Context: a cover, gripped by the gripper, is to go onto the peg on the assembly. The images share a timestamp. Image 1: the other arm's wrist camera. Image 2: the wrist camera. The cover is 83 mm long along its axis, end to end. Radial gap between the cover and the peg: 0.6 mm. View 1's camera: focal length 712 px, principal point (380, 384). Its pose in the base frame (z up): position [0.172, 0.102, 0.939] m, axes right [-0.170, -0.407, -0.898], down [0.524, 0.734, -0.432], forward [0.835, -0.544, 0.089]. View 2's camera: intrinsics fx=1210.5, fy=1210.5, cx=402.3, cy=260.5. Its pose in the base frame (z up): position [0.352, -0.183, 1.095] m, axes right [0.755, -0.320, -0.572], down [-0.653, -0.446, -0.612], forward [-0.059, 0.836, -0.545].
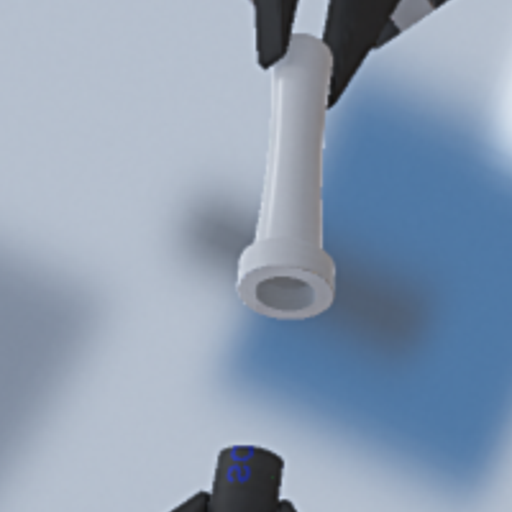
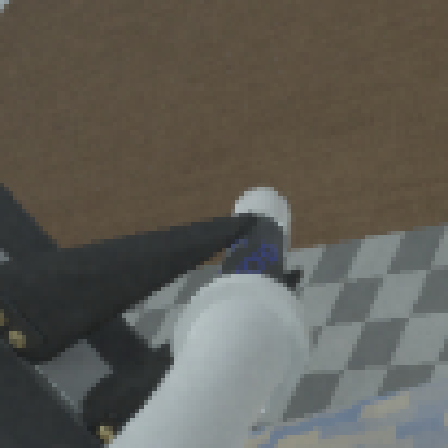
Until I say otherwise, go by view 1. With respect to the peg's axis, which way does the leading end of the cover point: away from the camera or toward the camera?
away

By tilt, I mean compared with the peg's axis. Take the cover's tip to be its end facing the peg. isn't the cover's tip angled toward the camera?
no

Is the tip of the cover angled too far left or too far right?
Too far right

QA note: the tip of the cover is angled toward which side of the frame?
Right
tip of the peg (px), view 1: (251, 460)
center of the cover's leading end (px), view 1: (285, 294)
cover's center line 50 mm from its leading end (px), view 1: (296, 142)
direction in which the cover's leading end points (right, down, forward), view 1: [0.00, 0.89, -0.45]
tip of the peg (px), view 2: (252, 275)
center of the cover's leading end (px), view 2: (246, 336)
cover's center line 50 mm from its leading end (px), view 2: (192, 431)
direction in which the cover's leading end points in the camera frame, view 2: [0.02, -0.20, 0.98]
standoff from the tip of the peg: 44.7 mm
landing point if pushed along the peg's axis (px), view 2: (254, 284)
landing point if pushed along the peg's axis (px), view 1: (259, 459)
